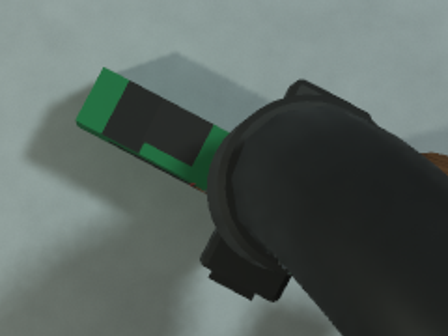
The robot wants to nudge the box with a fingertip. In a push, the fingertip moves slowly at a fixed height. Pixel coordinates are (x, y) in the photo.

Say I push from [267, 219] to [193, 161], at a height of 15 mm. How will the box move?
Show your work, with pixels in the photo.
In the photo, it goes mostly left.
The center of mass is at [161, 134].
The push's line passes through the center of mass.
Pushing left, through the center of mass, slides it with almost no turn.
Answer: It slides along with almost no turn.
